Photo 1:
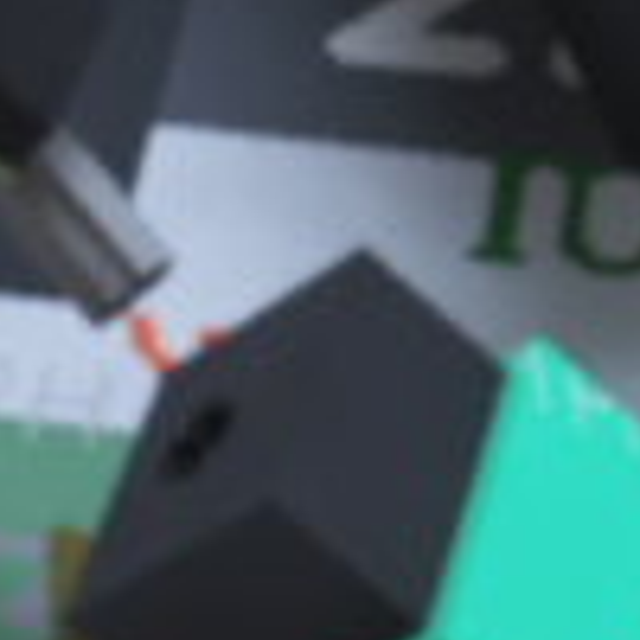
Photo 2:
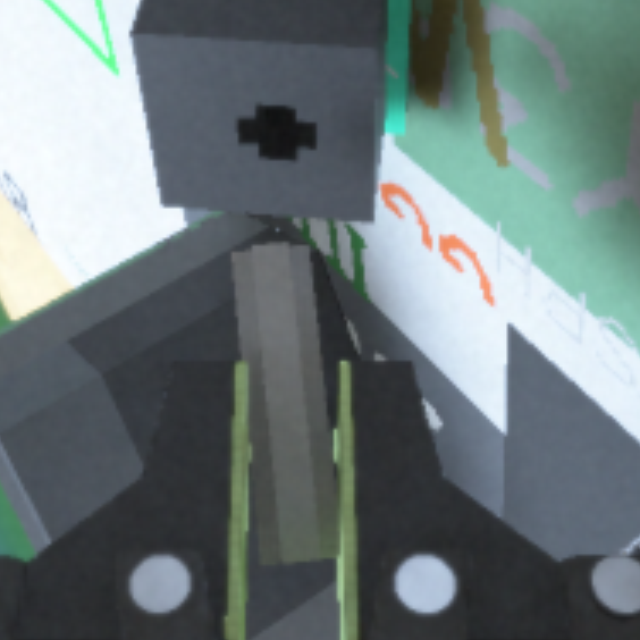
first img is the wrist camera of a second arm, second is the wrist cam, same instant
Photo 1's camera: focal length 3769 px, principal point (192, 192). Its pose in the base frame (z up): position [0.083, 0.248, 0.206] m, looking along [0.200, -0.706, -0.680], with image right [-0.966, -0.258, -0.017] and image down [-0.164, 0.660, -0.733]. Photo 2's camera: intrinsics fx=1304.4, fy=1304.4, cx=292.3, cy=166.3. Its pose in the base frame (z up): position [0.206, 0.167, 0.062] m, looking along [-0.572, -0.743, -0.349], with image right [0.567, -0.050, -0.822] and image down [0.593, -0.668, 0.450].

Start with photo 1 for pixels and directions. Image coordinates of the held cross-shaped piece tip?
(135, 293)

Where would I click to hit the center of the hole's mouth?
(195, 443)

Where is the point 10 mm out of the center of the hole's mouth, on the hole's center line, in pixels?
(88, 354)

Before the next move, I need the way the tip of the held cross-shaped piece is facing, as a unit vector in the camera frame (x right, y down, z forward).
[0.65, 0.74, -0.17]

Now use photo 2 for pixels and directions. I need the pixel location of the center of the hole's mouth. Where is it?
(276, 133)

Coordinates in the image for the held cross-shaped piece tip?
(270, 252)

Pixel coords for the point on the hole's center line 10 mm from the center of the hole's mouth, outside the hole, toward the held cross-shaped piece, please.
(261, 214)

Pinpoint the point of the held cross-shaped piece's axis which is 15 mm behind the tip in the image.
(286, 410)

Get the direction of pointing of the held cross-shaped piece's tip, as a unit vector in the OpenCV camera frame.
[-0.10, -0.96, 0.27]

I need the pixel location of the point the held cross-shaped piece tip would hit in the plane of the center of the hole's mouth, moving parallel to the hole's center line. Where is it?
(282, 185)

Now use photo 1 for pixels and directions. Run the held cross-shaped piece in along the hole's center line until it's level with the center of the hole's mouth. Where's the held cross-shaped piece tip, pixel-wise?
(223, 368)

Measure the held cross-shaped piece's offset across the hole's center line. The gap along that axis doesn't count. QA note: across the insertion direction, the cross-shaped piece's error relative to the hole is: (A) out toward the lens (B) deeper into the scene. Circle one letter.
B

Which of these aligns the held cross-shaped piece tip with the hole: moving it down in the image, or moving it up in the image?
down

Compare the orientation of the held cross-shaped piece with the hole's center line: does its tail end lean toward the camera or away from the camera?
away

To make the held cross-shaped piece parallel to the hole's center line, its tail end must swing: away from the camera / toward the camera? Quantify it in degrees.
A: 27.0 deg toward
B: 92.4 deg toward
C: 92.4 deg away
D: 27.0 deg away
A

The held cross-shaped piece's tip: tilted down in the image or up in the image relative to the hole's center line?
down

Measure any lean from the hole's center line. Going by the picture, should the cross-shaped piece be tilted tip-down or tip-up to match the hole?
tip-up
